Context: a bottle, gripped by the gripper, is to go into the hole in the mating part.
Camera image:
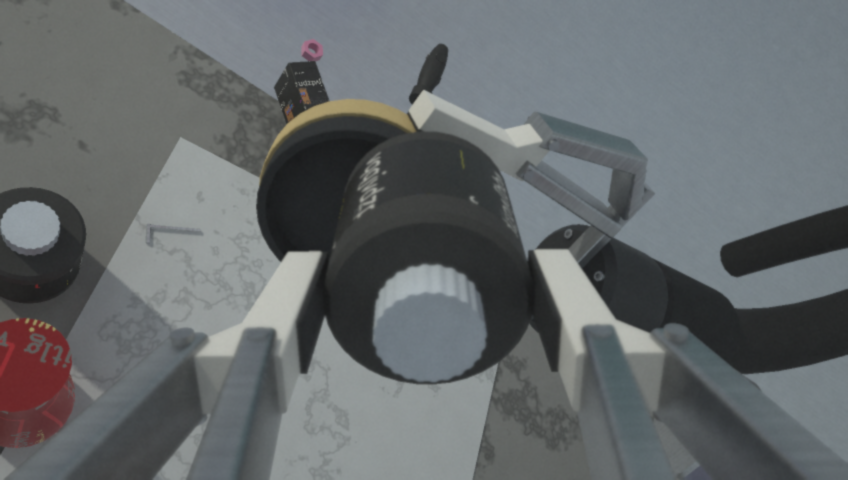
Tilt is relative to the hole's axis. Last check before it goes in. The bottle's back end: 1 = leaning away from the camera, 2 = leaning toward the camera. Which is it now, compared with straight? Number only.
2

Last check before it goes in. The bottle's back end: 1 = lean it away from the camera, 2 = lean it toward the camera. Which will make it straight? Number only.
1

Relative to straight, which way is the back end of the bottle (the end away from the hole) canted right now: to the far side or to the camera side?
Camera side

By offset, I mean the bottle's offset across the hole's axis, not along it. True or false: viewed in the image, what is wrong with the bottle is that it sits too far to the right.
True

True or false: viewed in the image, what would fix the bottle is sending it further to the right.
False

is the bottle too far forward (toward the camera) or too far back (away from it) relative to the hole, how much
too far forward, 16.5 mm
